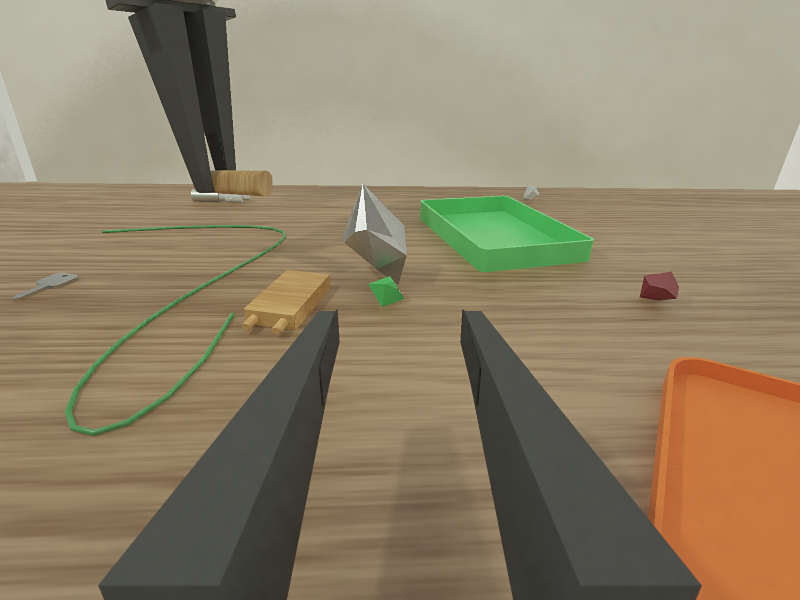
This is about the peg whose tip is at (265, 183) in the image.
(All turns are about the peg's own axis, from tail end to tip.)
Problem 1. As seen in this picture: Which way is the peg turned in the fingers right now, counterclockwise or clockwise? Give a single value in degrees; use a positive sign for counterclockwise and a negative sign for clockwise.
-15
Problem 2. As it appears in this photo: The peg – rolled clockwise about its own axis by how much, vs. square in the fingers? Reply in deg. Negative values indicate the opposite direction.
15
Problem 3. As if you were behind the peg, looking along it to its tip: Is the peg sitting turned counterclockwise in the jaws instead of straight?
yes
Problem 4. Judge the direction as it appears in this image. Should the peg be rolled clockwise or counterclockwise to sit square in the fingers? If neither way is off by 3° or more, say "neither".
counterclockwise
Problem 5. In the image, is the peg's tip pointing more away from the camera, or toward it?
toward
